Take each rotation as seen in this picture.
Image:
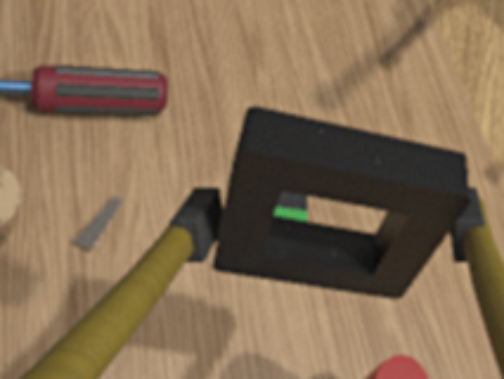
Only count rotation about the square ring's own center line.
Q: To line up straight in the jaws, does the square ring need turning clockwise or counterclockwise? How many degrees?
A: counterclockwise, 18.8°
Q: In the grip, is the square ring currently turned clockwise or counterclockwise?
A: clockwise
